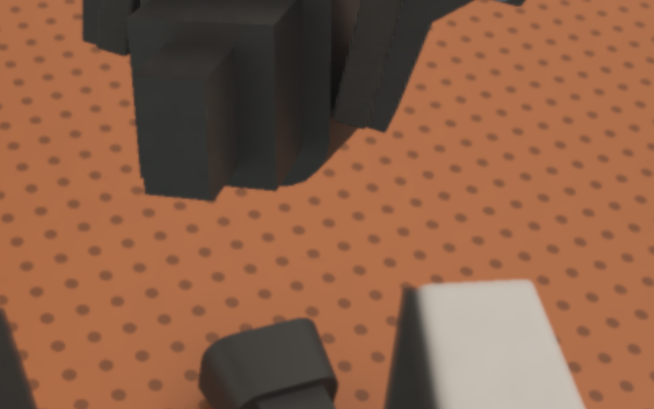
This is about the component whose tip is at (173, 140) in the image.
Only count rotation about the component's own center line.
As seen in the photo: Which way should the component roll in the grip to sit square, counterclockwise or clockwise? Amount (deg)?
clockwise, 13°
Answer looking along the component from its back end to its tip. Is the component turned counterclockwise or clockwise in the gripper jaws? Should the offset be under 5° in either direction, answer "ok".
clockwise
